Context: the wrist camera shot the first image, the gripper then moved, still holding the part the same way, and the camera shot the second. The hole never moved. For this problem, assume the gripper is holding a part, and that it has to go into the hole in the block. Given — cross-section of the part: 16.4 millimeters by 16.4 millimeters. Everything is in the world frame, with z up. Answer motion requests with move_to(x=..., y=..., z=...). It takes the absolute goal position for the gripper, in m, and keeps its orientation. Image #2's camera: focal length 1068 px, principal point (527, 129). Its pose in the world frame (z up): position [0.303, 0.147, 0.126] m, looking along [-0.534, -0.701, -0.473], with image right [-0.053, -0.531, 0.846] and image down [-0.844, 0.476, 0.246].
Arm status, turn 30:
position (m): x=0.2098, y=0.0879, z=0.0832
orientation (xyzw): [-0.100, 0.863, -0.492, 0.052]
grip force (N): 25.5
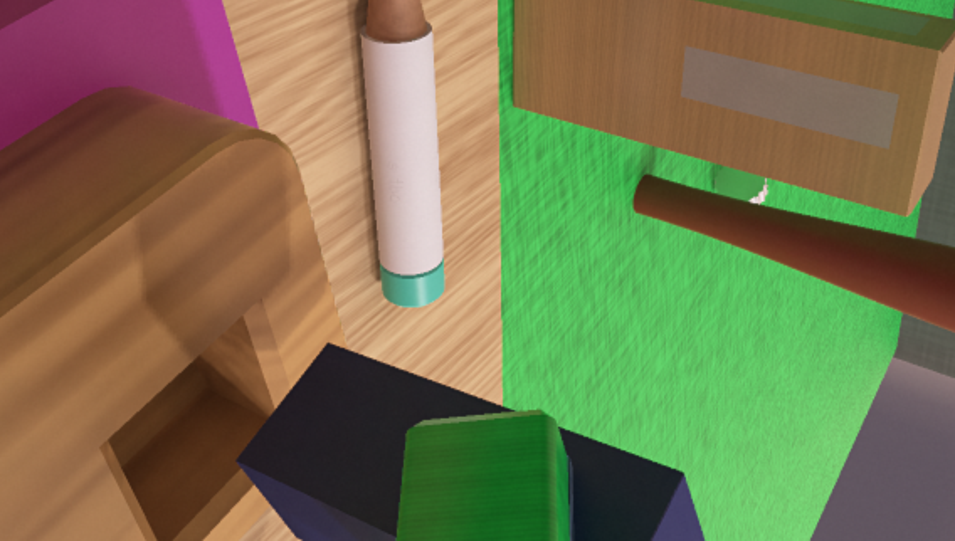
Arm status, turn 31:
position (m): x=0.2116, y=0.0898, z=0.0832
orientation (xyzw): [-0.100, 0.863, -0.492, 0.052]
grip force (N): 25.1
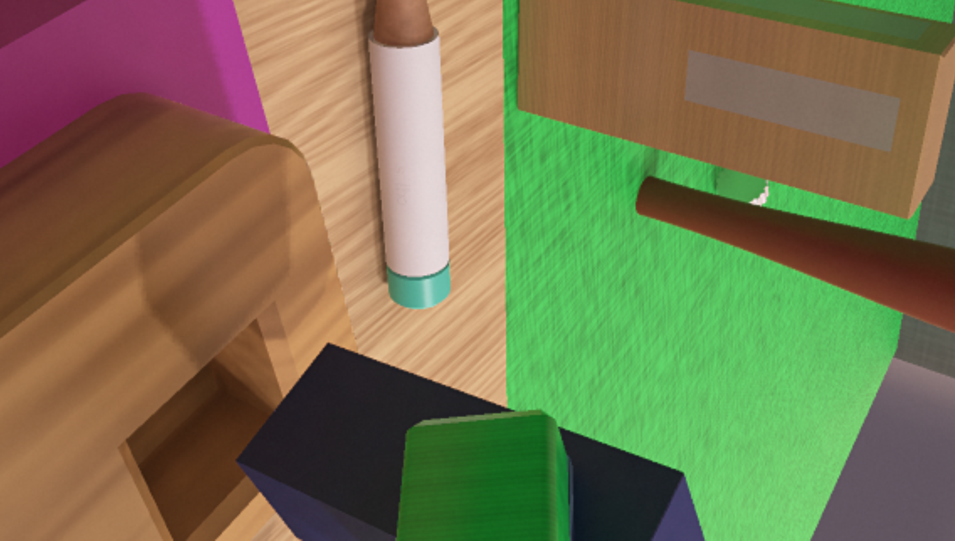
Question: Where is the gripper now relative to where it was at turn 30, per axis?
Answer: x=0.0018, y=0.0019, z=0.0000
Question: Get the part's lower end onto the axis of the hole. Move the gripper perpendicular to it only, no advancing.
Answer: move_to(x=0.2064, y=0.0916, z=0.0832)
